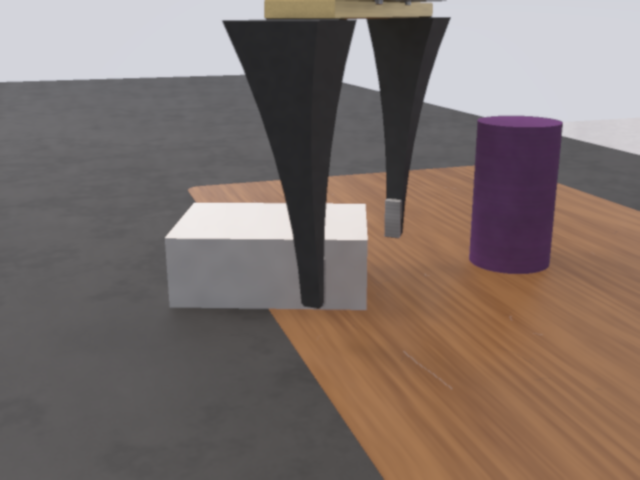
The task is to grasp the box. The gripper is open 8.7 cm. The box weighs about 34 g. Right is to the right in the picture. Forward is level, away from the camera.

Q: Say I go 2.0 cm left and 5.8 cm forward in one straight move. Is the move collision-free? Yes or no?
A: No
